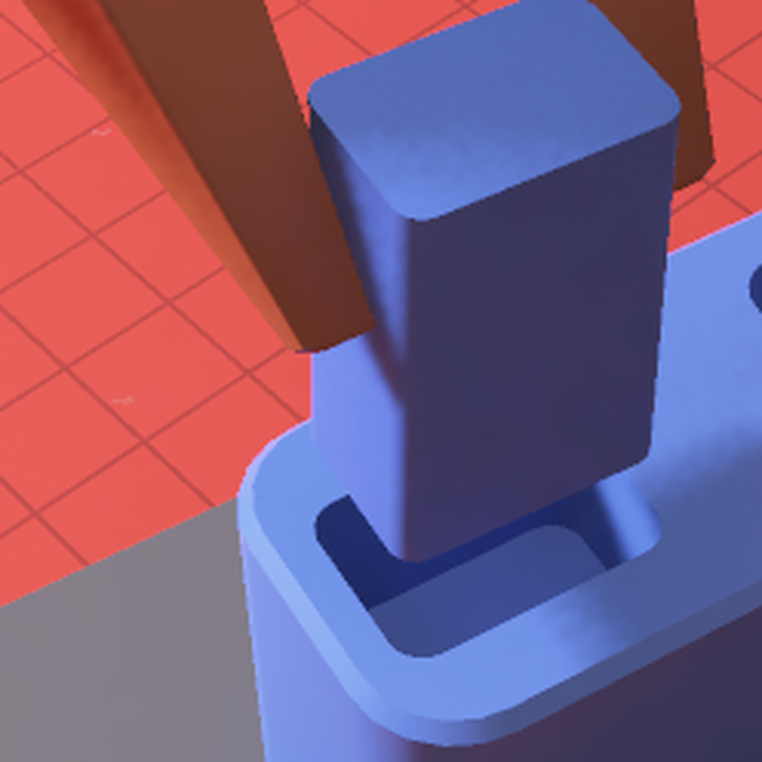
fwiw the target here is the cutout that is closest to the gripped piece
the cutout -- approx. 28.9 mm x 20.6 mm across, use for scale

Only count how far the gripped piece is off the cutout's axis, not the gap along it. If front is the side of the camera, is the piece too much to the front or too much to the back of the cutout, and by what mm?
Too much to the back, 0.7 mm.

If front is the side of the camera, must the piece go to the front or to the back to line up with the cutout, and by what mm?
To the front, 0.7 mm.

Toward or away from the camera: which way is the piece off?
Away from the camera

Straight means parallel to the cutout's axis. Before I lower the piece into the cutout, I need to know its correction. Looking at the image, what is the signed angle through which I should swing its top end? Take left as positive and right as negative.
3°

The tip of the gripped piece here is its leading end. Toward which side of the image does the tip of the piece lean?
Left

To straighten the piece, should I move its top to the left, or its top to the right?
Top to the left
